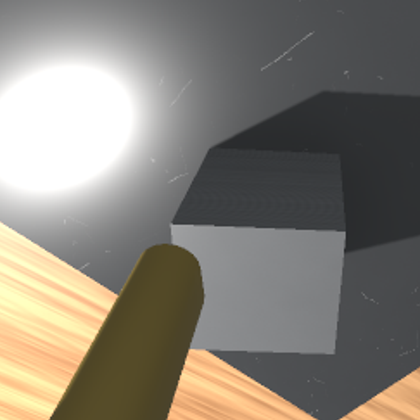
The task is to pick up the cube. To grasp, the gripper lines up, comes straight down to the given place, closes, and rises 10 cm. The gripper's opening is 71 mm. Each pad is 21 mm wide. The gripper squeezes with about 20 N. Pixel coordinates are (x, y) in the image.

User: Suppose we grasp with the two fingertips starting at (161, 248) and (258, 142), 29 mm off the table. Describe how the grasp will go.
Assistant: It slips out as the fingers close.
